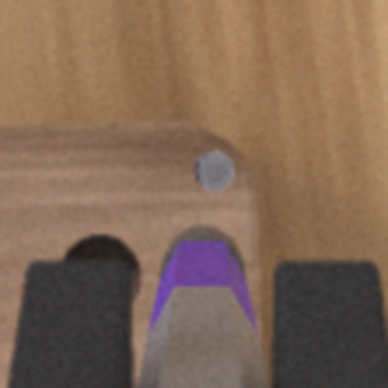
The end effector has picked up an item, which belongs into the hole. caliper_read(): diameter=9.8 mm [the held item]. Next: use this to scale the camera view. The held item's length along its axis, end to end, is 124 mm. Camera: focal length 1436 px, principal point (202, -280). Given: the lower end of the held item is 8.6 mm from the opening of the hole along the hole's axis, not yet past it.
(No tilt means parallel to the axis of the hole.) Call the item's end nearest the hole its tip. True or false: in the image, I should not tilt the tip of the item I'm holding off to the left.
False
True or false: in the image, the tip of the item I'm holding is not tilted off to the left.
True
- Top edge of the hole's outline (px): (100, 234)
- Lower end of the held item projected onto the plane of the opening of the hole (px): (199, 259)
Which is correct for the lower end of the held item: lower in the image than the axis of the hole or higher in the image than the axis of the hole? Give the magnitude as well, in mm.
2.2 mm higher
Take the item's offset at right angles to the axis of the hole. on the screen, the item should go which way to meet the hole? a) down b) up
a
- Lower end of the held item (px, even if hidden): (202, 267)
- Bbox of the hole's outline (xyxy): [57, 234, 141, 323]
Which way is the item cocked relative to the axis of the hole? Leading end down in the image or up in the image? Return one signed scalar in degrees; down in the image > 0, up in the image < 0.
-1
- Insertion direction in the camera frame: [-0.05, 0.25, 0.97]
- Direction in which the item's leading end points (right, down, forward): [0.00, 0.24, 0.97]
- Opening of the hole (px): (99, 278)
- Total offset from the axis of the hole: 12.7 mm
